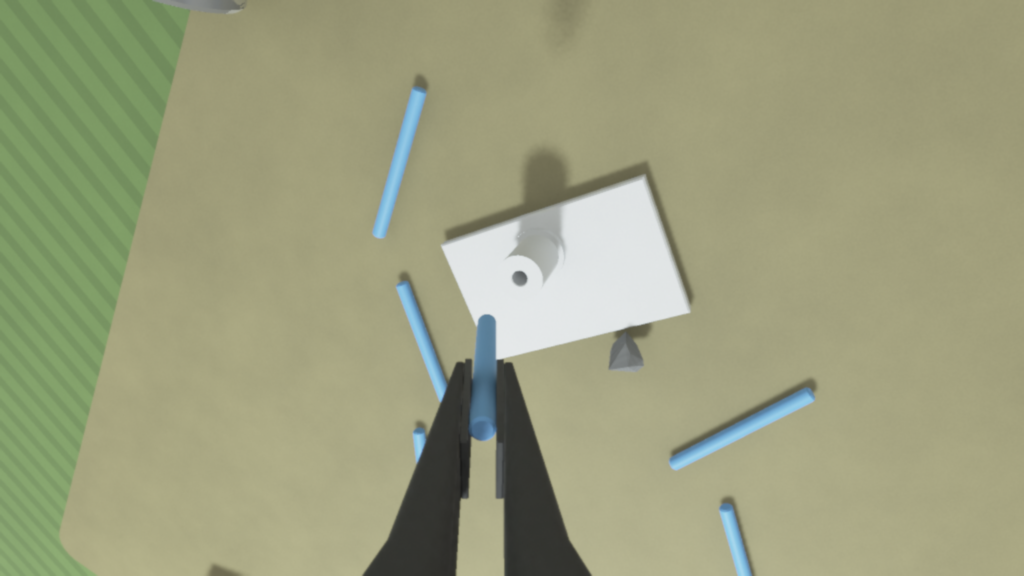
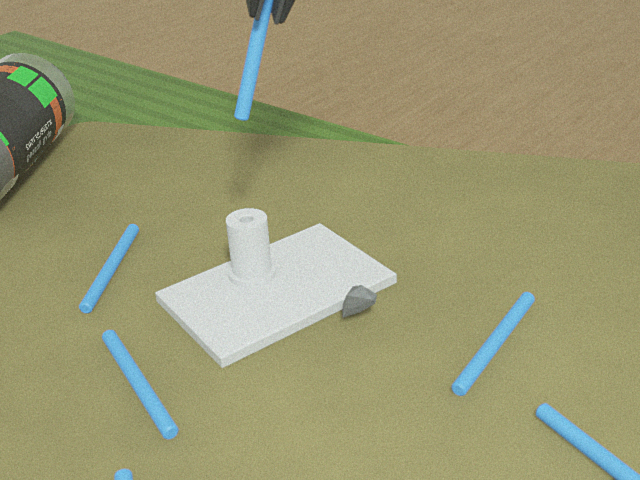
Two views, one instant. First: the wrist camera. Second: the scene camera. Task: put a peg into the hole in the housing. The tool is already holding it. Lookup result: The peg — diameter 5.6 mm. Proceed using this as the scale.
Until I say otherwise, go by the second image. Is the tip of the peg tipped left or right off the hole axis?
left
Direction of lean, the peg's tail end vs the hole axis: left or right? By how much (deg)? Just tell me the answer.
right, 17°
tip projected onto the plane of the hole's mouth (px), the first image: (526, 271)
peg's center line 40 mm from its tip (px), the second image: (262, 15)
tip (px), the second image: (241, 118)
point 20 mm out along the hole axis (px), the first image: (502, 299)
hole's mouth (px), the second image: (246, 218)
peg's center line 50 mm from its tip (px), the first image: (483, 397)
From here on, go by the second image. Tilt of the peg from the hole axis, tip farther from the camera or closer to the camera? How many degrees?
closer, 8°
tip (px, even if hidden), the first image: (486, 322)
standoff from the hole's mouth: 43.1 mm
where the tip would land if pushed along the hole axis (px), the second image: (251, 214)
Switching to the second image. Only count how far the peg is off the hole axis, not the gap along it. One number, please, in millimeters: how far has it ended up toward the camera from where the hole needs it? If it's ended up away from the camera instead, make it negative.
-3.1 mm
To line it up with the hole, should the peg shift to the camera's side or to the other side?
the camera's side
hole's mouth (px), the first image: (519, 278)
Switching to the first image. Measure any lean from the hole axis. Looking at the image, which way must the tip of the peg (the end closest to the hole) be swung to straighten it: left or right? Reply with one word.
right
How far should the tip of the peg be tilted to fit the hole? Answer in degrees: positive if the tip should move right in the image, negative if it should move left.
+18°
